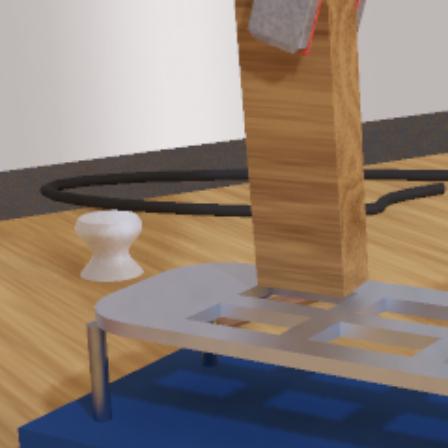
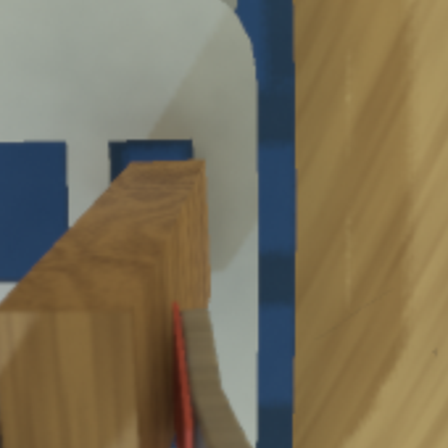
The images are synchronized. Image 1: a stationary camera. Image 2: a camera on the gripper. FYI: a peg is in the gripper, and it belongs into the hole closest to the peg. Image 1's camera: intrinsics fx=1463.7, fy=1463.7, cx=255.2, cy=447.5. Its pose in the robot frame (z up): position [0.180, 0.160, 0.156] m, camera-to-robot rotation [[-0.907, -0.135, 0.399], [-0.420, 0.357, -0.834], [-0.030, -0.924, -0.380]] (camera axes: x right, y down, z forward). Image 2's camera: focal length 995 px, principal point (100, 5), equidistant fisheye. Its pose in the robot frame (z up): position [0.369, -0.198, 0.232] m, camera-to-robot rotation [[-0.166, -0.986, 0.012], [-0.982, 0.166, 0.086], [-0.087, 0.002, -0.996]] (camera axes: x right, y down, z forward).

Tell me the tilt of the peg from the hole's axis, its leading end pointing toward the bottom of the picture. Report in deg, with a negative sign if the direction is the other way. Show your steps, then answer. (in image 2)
Leading end at (171, 228)
50 mm back along its center line: (132, 308)
If it were straight, that would be at (165, 307)
The difference has a component of 1.7 px toward the bottom of the picture
At about 6.71 px/mm, that's 1.7 / 6.71 = 0.3 mm
Its rear end leans asin(0.3 / 50) = 0° that way
Answer: 0
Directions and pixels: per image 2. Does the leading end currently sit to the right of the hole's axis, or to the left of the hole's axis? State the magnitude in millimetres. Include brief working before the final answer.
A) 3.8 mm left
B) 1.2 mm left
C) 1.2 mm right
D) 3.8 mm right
Leading end at (171, 228), hole at (152, 212)
Gap along the axis ≈ 2.6 mm
Pushed straight in, it lands at (171, 225)
Its miss has a component of 20.0 px to the right
Scale that way ≈ 5.23 px/mm
Offset = 20.0 / 5.23 = 3.8 mm
Answer: D
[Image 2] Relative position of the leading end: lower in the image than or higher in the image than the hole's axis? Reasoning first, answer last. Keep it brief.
Leading end at (171, 228), hole at (152, 212)
Gap along the axis ≈ 2.6 mm
Pushed straight in, it lands at (171, 225)
Its miss has a component of 12.8 px toward the bottom of the picture
Scale that way ≈ 5.07 px/mm
Offset = 12.8 / 5.07 = 2.5 mm
Answer: Lower
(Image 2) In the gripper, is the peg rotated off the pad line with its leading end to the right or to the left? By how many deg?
10° right
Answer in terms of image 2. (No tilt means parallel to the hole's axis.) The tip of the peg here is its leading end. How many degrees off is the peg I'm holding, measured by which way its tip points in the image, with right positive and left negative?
5°
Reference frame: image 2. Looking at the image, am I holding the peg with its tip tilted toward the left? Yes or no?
No
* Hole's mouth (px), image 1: (297, 294)
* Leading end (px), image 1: (312, 282)
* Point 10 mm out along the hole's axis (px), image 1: (296, 257)
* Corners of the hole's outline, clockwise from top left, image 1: (236, 294), (268, 280), (358, 293), (328, 309)
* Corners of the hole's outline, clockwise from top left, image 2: (108, 140), (192, 138), (195, 282), (111, 283)
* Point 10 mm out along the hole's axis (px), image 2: (150, 224)
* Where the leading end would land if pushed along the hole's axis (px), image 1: (313, 291)
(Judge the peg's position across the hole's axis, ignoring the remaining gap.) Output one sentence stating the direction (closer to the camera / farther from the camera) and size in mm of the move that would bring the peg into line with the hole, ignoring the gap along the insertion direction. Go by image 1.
Move it 1.8 mm closer to the camera.
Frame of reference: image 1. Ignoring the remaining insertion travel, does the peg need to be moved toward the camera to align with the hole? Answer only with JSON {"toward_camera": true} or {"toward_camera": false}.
{"toward_camera": true}
